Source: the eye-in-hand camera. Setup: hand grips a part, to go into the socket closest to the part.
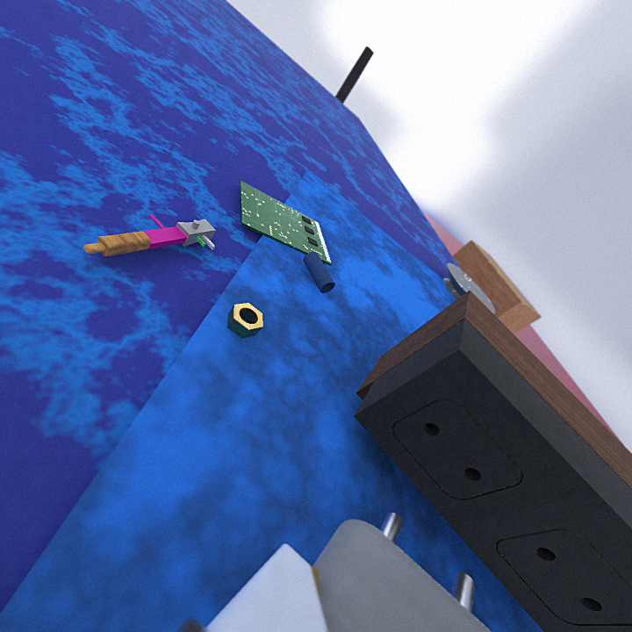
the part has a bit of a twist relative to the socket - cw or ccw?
ccw
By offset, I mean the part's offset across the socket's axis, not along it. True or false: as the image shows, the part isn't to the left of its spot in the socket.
False
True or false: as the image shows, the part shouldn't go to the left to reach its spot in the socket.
True
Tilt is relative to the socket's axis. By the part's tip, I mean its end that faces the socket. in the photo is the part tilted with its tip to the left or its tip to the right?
right
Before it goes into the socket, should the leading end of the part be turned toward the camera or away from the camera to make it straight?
toward
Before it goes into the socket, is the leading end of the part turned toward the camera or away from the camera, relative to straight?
away
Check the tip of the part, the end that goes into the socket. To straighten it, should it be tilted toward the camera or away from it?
Toward the camera
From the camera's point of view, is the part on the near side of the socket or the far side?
The far side.
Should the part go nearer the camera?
Yes
